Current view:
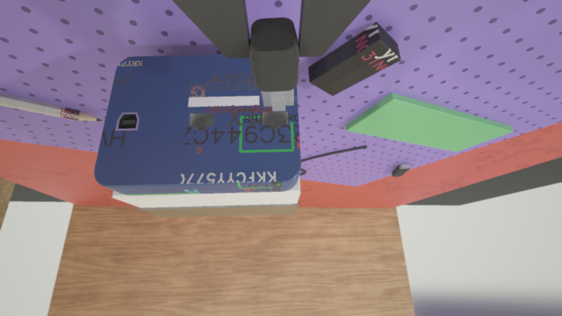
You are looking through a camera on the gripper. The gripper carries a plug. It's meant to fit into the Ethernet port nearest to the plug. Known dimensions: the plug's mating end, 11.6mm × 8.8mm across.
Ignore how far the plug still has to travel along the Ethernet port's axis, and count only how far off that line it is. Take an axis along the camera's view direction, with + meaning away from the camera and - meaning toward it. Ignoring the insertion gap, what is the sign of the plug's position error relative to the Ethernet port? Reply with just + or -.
-

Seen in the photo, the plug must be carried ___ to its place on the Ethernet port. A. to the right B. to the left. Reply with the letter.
B

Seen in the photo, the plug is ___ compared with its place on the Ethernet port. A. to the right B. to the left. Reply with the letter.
A

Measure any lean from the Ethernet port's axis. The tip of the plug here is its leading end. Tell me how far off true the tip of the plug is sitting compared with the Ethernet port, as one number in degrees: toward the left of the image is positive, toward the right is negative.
-3°
